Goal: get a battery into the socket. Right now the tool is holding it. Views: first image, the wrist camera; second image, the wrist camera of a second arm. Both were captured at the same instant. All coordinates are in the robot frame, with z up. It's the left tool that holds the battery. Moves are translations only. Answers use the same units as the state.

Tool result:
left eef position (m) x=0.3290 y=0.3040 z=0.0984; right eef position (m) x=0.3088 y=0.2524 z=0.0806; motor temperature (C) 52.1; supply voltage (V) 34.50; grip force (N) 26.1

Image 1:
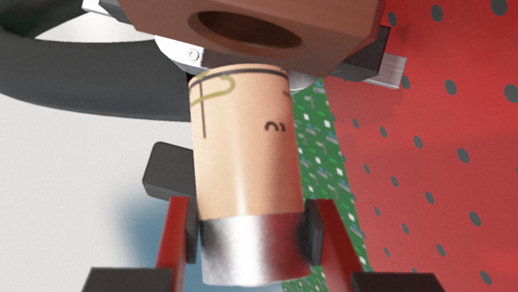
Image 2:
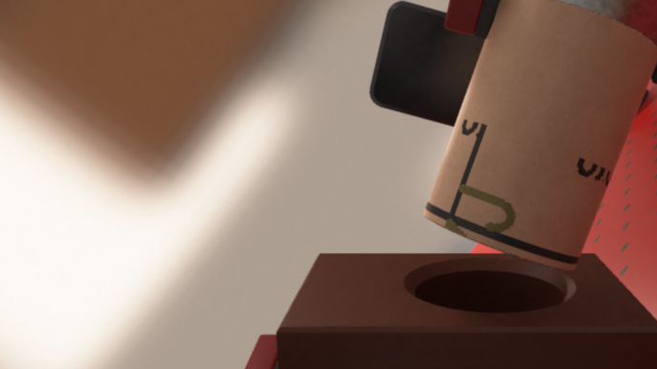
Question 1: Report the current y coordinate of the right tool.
0.2524 m
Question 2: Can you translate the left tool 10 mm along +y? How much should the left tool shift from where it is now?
x=0.0000 y=0.0100 z=0.0000
